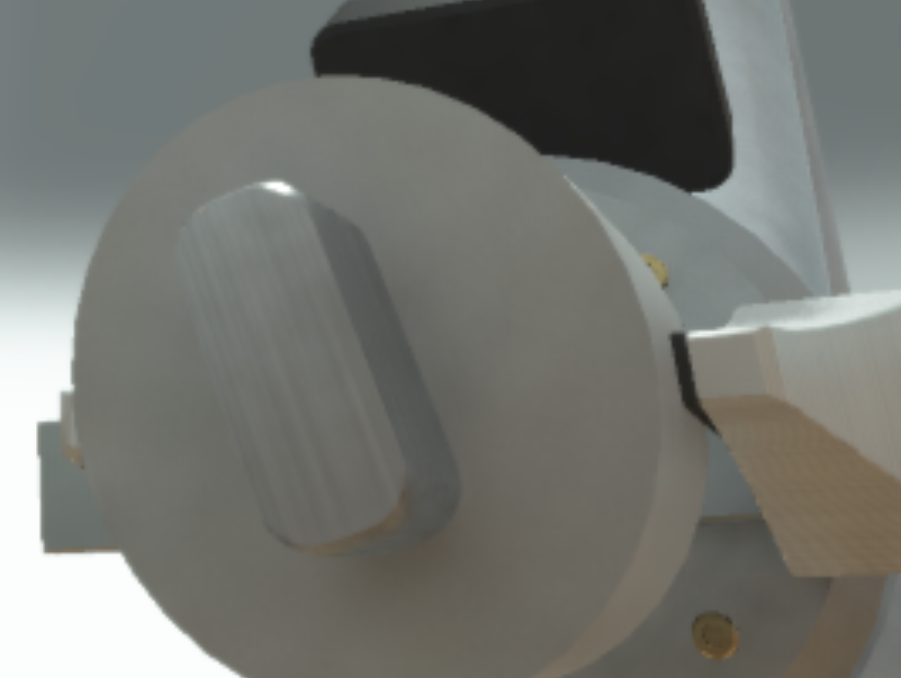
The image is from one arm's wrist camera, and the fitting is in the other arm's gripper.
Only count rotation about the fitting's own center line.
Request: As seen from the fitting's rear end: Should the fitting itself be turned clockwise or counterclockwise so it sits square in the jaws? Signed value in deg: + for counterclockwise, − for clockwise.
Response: 14.6
